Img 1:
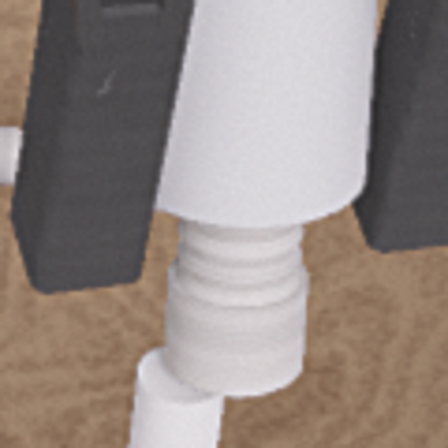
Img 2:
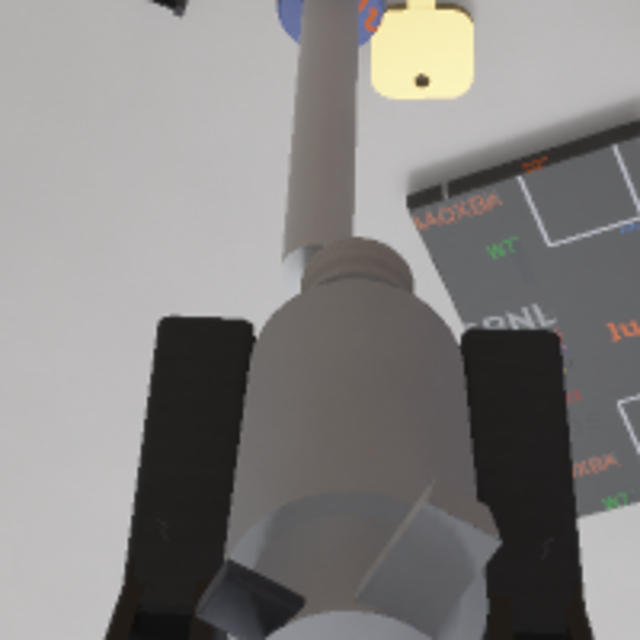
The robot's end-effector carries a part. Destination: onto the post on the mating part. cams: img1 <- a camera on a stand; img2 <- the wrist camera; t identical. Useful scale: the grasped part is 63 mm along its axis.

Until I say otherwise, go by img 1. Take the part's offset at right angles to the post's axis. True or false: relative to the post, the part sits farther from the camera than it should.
True

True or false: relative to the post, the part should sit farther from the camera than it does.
False

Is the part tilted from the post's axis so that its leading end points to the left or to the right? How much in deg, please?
Right, 4 deg

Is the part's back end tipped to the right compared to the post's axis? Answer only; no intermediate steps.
No

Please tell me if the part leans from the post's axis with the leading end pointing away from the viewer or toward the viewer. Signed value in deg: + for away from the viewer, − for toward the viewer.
-10

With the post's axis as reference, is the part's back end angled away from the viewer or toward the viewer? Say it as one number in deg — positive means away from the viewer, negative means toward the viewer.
+10
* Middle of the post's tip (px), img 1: (182, 374)
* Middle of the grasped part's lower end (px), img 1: (233, 362)
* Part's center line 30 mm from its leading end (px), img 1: (251, 32)
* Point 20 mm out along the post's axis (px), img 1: (206, 185)
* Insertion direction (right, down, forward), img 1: [-0.14, 0.79, 0.60]
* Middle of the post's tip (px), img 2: (316, 273)
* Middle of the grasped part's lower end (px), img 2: (357, 287)
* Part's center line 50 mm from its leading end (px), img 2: (353, 590)
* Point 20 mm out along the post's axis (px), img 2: (309, 407)
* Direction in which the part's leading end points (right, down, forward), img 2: [0.09, -0.37, 0.92]
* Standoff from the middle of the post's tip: 1 mm
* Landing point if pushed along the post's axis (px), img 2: (357, 280)
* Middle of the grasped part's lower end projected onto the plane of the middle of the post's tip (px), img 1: (232, 372)

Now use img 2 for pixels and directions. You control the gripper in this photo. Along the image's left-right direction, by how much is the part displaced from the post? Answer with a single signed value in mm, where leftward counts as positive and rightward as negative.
-4 mm

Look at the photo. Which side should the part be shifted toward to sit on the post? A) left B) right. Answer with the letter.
A
